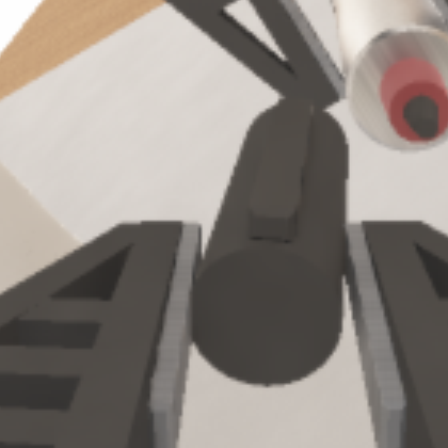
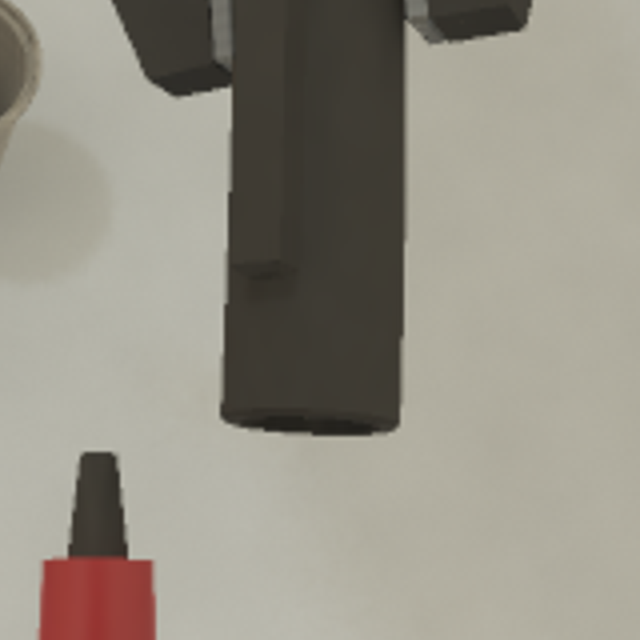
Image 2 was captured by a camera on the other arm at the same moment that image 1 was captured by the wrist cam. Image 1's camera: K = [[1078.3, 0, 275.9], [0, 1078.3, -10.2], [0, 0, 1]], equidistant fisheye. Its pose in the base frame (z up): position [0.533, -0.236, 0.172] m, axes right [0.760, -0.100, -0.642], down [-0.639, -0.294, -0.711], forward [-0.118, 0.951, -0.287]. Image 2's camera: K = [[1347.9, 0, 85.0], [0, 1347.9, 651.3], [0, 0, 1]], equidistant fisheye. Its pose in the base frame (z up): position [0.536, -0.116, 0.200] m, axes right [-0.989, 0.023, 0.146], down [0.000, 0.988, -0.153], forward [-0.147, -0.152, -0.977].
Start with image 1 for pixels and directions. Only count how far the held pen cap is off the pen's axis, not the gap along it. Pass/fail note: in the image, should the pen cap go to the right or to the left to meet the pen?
To the right
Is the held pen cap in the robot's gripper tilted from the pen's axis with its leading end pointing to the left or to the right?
right
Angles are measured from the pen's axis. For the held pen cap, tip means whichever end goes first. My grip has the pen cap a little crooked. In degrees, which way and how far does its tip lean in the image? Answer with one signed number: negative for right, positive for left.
-3°
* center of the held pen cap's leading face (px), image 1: x=296, y=151
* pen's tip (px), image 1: x=427, y=129
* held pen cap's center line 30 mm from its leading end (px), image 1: x=272, y=274
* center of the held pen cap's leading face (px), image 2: x=310, y=425
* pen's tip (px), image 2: x=98, y=454
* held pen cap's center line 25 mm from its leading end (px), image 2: x=319, y=24
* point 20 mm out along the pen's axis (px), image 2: x=100, y=143
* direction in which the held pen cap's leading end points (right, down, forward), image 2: [-0.05, 1.00, 0.06]
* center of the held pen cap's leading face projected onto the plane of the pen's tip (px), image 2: x=310, y=447
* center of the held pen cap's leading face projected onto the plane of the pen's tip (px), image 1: x=296, y=147
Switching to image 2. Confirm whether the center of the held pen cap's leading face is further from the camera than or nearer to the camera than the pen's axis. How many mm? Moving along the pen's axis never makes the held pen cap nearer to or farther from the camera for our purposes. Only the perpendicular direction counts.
nearer, 4 mm
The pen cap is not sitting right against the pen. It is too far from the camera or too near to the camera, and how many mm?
Too near to the camera, by 4 mm.
